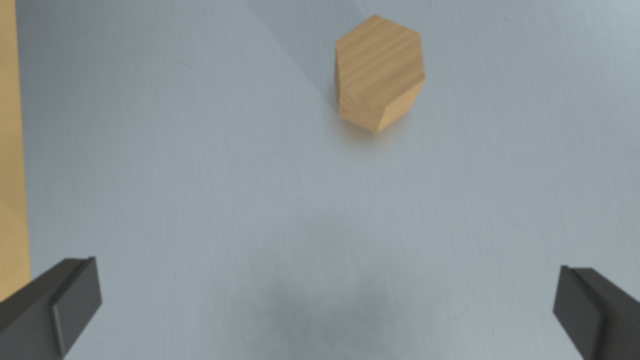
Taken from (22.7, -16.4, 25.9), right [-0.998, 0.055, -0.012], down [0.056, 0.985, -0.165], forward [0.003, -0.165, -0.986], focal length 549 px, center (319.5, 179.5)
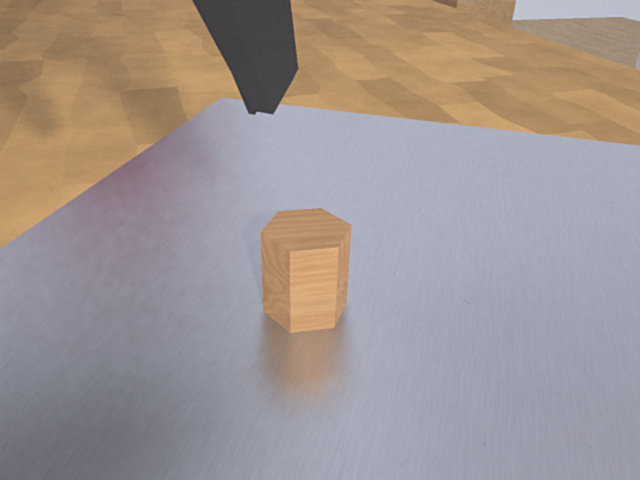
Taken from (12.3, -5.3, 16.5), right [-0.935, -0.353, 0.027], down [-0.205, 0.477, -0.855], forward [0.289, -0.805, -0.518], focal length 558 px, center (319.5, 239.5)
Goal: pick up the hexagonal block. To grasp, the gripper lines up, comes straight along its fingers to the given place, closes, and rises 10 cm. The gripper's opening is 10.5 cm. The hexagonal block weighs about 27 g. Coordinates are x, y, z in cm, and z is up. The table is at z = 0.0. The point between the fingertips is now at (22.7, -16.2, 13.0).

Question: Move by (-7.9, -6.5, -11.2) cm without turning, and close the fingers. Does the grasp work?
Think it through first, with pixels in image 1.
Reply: Open fingertips: (376, 120) and (610, 123)
Their height above the table: 1.8 cm
Way in: a finger hits the hexagonal block at (378, 112).
Answer: No

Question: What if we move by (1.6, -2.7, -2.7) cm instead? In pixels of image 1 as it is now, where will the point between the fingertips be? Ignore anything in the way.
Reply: (266, 188)

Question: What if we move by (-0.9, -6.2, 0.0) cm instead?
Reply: (347, 28)
